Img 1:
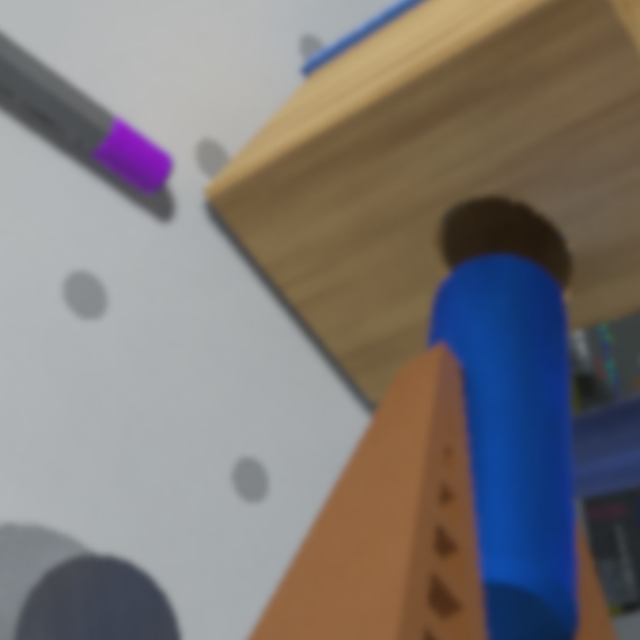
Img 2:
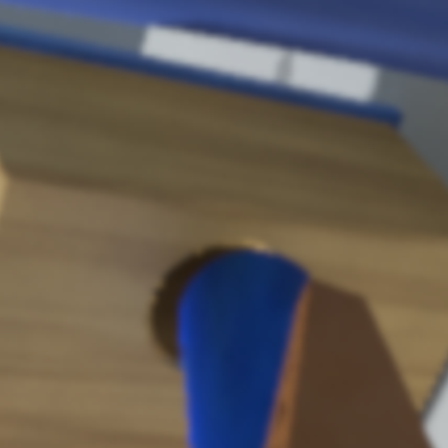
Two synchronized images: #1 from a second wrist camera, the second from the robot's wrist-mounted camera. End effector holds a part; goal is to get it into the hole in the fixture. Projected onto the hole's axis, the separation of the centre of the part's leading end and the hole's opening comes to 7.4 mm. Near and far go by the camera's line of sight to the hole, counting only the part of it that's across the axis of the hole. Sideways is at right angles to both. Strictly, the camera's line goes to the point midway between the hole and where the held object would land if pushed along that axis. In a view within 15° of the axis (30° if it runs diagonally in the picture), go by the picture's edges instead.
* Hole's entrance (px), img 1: (504, 260)
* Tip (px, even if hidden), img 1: (499, 308)
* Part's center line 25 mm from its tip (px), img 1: (495, 399)
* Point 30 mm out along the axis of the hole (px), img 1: (436, 372)
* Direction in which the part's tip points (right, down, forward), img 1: [0.06, -0.64, 0.76]
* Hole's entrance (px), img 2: (220, 310)
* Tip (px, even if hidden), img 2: (250, 313)
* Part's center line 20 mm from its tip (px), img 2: (262, 369)
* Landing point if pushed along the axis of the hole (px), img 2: (234, 287)
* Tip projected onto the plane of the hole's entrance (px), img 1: (514, 282)
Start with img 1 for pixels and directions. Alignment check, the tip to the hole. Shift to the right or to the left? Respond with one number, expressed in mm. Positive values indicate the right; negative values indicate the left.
-3.4
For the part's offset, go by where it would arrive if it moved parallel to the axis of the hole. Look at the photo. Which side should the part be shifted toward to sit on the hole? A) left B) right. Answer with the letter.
A
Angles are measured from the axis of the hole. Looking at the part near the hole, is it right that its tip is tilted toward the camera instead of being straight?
No
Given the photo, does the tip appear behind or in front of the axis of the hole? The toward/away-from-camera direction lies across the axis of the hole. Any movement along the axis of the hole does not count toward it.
Behind
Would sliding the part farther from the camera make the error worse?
Yes
